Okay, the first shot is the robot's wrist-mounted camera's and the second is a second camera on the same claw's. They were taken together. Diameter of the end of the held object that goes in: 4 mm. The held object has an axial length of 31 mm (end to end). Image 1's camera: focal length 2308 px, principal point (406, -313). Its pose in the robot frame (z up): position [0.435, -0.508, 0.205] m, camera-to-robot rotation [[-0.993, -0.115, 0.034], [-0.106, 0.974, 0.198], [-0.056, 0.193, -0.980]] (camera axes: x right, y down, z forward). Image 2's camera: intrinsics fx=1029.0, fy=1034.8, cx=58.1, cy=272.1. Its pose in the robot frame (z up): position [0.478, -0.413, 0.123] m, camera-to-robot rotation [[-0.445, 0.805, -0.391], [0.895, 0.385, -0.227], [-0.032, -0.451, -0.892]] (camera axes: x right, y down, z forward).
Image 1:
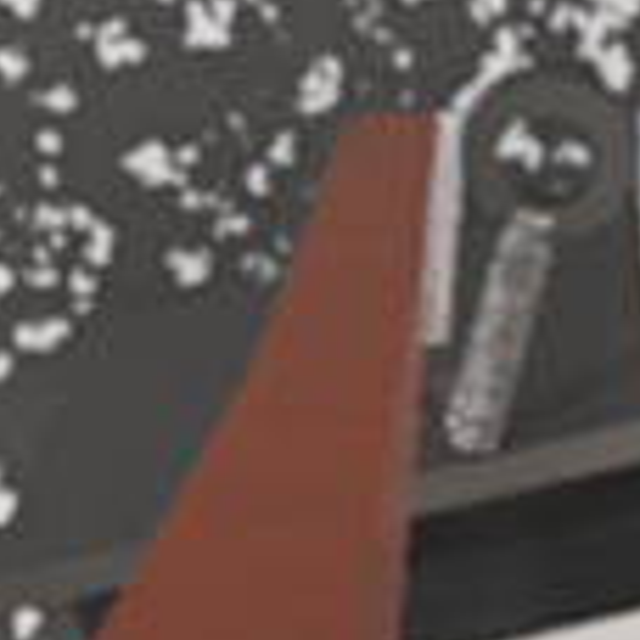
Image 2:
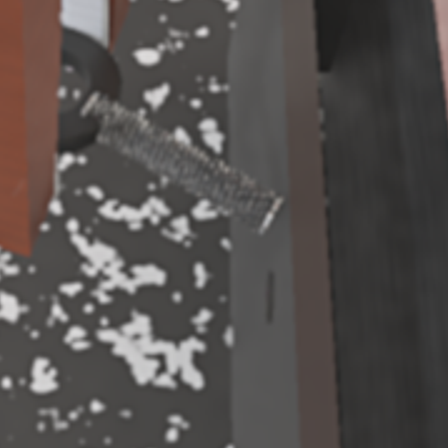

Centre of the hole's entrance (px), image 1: (440, 393)
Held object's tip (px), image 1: (472, 434)
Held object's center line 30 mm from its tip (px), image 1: (569, 82)
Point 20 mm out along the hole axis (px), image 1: (368, 167)
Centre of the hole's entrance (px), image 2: (269, 297)
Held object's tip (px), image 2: (273, 216)
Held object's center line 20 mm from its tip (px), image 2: (86, 109)
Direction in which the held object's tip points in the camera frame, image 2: [0.83, 0.51, -0.22]
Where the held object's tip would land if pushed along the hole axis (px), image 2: (285, 217)
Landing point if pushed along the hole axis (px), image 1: (475, 446)

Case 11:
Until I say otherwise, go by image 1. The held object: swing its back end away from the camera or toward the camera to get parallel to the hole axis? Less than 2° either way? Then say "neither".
Away

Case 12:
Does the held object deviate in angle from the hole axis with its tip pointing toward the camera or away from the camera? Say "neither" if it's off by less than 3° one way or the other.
Away

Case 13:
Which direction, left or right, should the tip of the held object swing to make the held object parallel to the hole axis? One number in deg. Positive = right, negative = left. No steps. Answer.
28.8

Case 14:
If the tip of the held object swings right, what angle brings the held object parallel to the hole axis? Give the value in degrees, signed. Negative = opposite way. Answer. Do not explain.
28.8

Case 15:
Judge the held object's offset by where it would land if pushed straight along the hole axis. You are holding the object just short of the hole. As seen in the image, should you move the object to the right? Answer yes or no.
No

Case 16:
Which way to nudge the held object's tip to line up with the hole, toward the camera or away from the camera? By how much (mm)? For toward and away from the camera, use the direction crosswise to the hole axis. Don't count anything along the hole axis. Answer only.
Away, 10.2 mm

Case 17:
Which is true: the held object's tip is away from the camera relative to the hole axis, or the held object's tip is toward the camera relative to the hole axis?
Toward

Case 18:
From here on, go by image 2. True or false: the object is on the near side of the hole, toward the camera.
True

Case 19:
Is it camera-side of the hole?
Yes.
